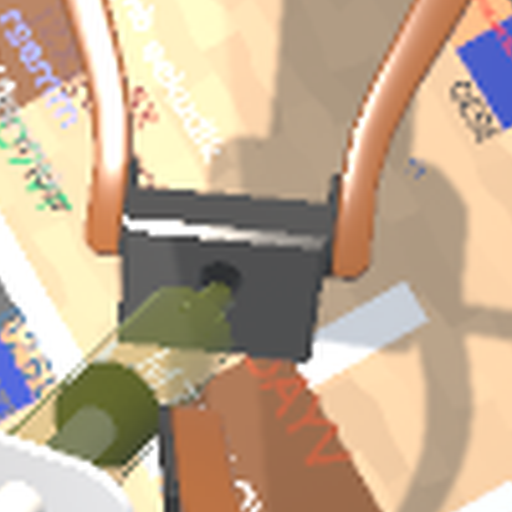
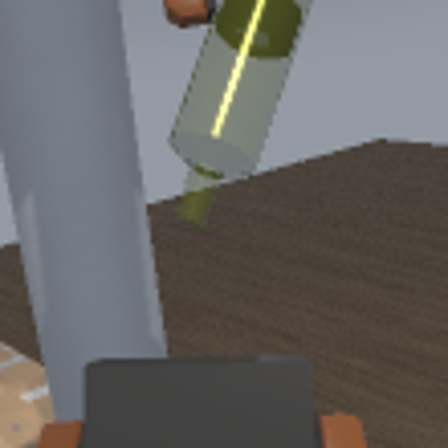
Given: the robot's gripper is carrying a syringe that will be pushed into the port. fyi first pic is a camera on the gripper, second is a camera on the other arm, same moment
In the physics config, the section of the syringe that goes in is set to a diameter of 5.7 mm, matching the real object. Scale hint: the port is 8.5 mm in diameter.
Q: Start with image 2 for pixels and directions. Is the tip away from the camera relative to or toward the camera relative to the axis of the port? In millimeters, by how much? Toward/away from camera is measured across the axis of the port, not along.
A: 10 mm toward
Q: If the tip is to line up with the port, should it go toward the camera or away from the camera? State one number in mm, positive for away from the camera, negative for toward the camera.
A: 10
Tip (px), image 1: (219, 295)
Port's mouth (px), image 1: (219, 283)
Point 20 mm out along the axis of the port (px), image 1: (210, 341)
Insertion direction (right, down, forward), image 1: [0.20, -0.52, 0.83]
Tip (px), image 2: (188, 223)
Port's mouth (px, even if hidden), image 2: (198, 366)
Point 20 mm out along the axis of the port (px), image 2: (196, 251)
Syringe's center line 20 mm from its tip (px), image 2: (226, 113)
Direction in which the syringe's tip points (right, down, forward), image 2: [-0.31, 0.93, -0.17]
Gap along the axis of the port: 22 mm
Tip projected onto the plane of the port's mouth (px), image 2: (190, 355)
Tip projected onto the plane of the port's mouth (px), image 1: (229, 234)
